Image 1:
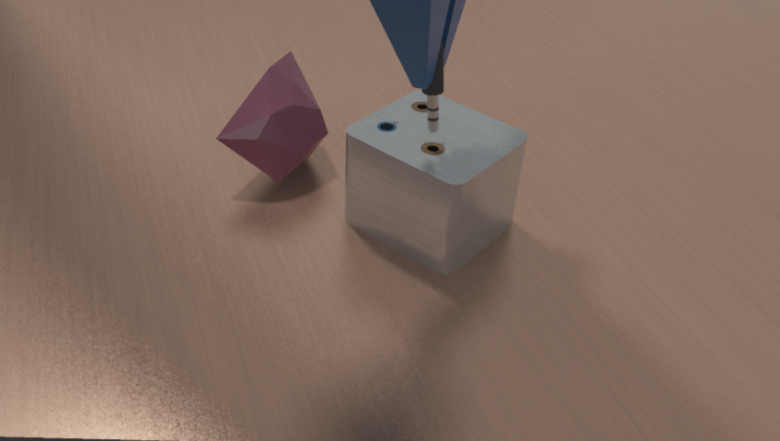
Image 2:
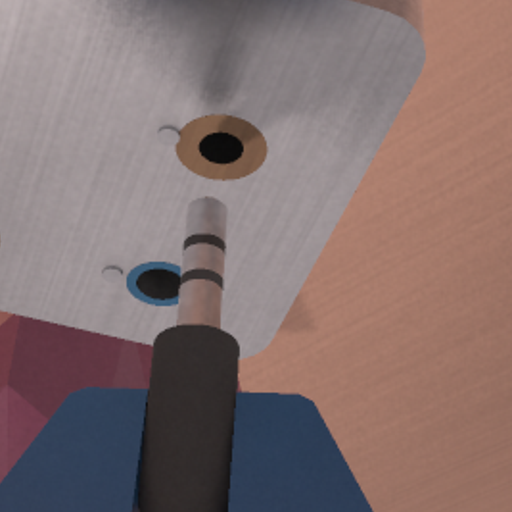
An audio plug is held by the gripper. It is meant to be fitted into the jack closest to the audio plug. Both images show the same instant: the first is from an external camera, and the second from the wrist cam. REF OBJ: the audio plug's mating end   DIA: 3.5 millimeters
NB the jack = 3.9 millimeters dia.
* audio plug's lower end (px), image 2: (207, 205)
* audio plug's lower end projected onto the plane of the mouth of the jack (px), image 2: (212, 153)

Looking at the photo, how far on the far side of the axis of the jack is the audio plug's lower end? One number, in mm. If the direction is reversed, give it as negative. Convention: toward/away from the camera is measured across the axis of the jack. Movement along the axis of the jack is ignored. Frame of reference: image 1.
+0.9

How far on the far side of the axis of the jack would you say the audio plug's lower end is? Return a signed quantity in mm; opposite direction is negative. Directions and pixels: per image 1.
+0.9
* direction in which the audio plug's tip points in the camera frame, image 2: [0.03, -0.79, 0.62]
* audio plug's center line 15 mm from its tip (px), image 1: (432, 87)
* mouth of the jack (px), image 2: (221, 148)

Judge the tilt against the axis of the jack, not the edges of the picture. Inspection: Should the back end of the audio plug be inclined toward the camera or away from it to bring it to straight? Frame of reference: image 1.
The back end should be inclined 2° toward the camera.
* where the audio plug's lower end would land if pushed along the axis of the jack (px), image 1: (431, 147)

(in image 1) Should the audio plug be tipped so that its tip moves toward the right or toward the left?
Its tip should move toward the left.

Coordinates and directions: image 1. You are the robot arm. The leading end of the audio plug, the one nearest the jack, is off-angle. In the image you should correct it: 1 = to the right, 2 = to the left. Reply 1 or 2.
2
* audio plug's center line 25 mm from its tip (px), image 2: (186, 474)
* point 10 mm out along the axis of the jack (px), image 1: (435, 121)
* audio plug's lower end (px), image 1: (433, 130)
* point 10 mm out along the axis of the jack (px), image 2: (214, 233)
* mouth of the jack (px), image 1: (432, 148)

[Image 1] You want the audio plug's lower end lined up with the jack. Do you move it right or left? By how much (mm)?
right, 0.5 mm

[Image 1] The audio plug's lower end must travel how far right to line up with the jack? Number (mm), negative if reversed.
+0.5
